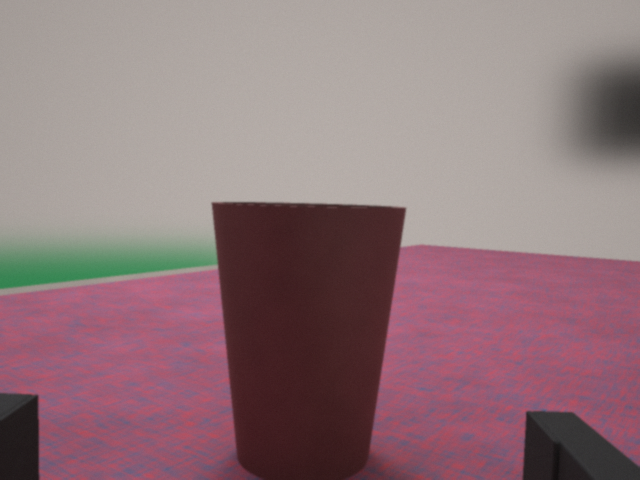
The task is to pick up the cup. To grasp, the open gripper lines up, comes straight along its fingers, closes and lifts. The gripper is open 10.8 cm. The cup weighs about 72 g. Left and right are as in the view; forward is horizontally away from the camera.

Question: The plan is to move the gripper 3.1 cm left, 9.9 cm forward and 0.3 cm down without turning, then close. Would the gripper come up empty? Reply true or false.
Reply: true

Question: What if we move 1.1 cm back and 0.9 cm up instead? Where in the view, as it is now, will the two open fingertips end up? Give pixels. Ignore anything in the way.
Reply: (13, 427) and (544, 445)

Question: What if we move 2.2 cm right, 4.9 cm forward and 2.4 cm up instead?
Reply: (187, 303) and (545, 314)

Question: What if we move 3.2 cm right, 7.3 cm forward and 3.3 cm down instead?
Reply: (228, 451) and (538, 462)

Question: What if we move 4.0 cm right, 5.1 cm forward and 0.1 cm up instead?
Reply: (247, 376) and (597, 388)
